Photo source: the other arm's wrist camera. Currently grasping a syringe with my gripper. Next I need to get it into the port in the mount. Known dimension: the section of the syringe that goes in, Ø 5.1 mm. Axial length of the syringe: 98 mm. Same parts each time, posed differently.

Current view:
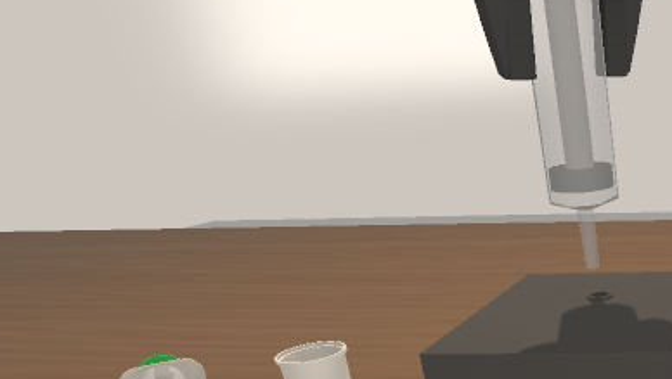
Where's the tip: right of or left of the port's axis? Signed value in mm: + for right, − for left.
-1.2
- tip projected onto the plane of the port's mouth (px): [595, 295]

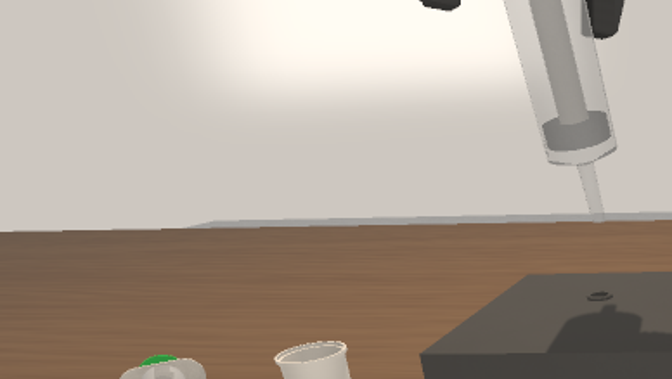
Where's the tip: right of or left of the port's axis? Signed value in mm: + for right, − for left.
2.4
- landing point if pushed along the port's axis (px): [606, 292]

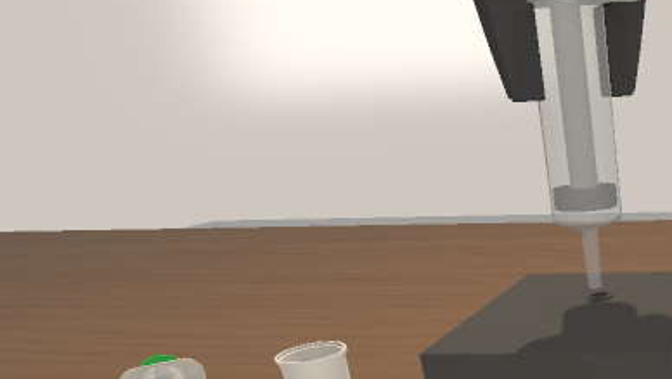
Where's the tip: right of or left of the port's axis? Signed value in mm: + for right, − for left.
-1.1
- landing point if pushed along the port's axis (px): [596, 297]

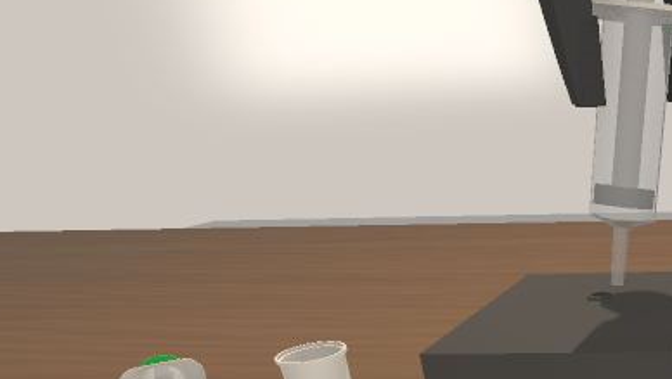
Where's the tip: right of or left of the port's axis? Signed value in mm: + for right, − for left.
6.0
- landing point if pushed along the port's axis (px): [617, 290]

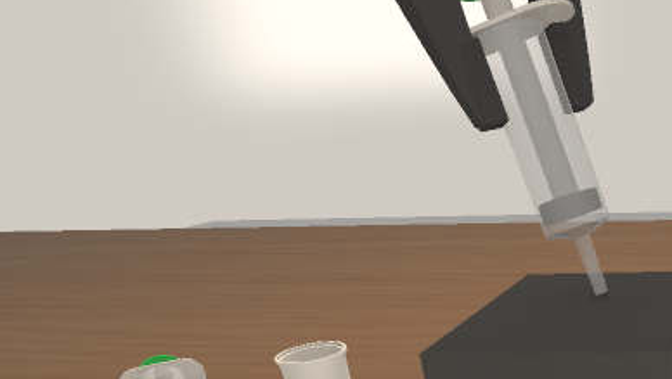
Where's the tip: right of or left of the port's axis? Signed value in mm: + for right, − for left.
0.8
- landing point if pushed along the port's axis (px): [602, 296]

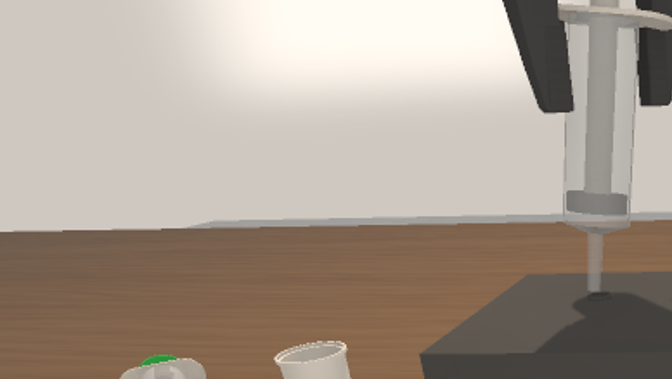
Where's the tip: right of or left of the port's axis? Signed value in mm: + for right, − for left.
-1.7
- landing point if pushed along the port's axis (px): [593, 291]

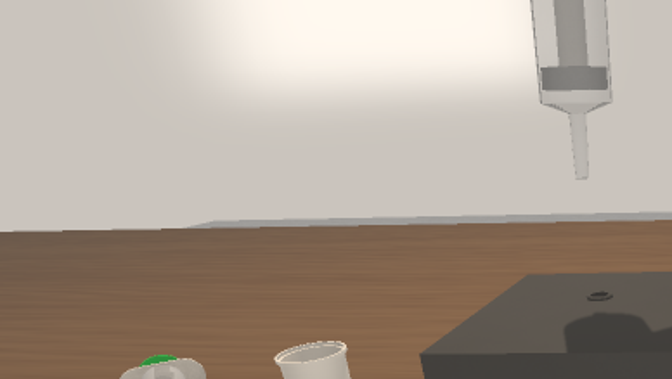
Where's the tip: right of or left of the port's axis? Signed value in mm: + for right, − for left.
-1.4
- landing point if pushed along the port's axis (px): [595, 294]

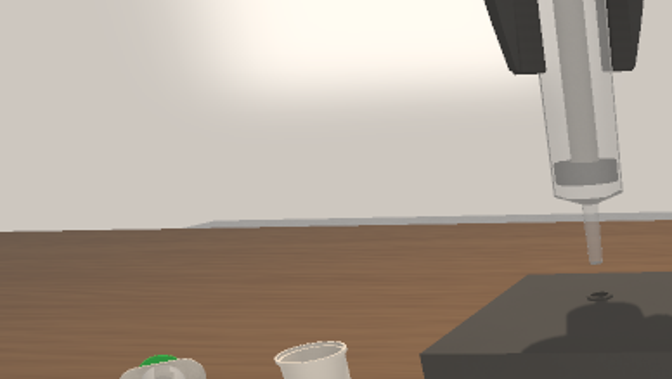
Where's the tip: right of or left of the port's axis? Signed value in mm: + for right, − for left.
0.0
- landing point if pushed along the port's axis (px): [599, 294]
